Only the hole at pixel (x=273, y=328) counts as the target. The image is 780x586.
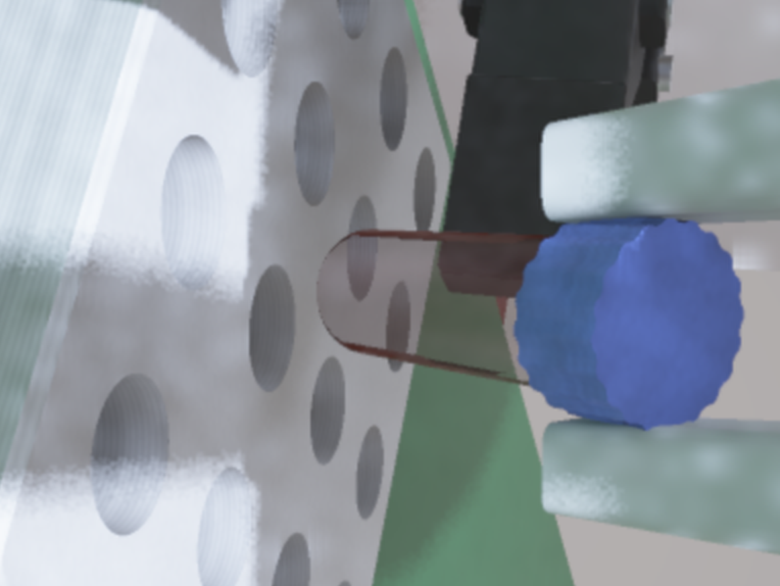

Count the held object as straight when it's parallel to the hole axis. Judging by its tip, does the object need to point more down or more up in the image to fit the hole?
down

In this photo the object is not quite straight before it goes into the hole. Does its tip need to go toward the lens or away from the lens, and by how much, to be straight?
Toward the lens, 42°

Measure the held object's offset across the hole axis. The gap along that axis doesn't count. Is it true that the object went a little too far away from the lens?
No

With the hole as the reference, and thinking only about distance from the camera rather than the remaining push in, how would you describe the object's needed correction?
Further from the camera

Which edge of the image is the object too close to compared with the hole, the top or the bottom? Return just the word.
top

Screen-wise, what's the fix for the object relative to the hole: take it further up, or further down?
Take it further down on the screen.

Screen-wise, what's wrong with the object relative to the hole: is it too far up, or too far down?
It's too far up on the screen.
